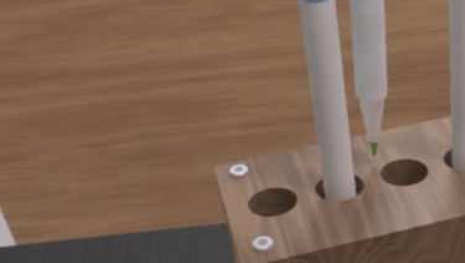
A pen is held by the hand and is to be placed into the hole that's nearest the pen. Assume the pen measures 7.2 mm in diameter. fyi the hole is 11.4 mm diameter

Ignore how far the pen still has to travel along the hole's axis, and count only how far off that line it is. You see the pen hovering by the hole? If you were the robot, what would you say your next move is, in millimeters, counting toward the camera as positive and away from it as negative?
+4.6 mm

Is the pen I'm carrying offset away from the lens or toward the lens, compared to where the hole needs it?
It's offset away from the lens.

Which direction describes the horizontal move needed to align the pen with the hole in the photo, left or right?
Right

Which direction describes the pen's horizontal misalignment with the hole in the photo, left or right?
Left

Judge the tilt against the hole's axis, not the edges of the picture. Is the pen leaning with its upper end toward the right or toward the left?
Its upper end is leaning toward the right.

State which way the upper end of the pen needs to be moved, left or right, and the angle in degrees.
Left, 2 degrees

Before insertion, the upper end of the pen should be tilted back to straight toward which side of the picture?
Left
